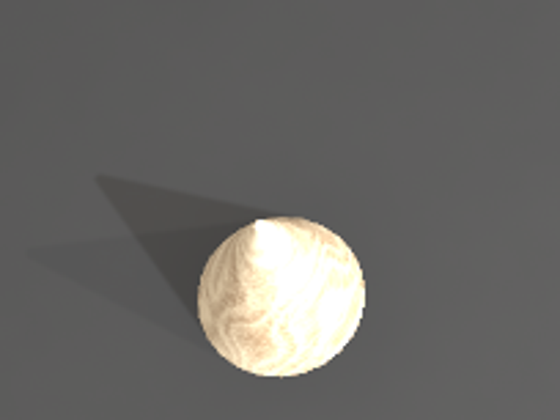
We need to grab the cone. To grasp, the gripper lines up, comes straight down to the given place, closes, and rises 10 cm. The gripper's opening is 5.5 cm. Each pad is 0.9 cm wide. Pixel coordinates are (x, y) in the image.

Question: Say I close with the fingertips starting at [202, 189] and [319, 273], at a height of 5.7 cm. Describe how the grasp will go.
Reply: It's held firmly, and lifts cleanly.
